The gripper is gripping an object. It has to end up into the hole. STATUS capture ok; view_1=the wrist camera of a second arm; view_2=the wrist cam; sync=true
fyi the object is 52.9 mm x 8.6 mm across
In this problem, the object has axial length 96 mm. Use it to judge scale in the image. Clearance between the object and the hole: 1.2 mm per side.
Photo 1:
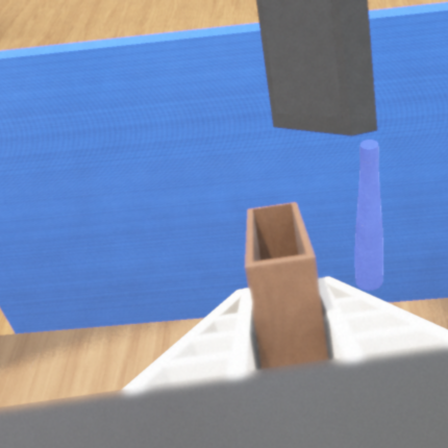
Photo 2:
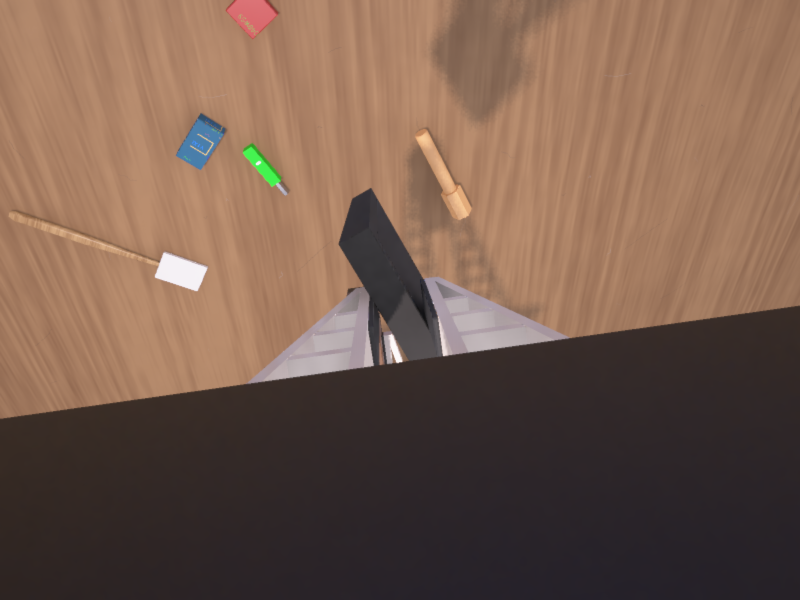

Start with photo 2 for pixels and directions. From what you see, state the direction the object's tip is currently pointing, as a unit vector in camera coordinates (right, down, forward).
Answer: [-0.04, -0.28, 0.96]
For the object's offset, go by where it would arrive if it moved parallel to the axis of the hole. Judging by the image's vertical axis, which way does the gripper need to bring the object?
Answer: Down
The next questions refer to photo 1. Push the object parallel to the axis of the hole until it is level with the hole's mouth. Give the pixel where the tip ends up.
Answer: [325, 181]
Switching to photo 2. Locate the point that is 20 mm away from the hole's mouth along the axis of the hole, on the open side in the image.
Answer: [367, 386]
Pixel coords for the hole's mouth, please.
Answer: [368, 369]
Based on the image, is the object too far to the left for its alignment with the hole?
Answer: No
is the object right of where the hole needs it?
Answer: yes
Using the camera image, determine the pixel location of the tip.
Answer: [394, 250]
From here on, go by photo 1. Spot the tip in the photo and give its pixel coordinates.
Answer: [319, 129]
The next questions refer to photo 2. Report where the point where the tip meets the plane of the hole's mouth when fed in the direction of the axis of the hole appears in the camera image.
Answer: [393, 244]
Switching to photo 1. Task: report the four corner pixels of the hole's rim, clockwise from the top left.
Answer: [252, 209], [291, 203], [306, 254], [252, 262]
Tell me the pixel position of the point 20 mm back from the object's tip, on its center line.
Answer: [312, 61]
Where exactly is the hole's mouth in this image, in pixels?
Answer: [275, 227]
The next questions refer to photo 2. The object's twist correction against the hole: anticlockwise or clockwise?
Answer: The twist correction is clockwise.
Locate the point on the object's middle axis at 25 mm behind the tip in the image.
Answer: [397, 263]
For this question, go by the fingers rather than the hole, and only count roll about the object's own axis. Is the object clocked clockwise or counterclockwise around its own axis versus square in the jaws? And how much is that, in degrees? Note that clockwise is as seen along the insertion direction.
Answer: 21.8° counterclockwise
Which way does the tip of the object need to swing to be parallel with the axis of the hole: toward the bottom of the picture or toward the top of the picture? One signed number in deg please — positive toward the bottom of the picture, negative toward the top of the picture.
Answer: +2.1
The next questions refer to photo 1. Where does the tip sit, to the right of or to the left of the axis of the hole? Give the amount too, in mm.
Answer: 16 mm right
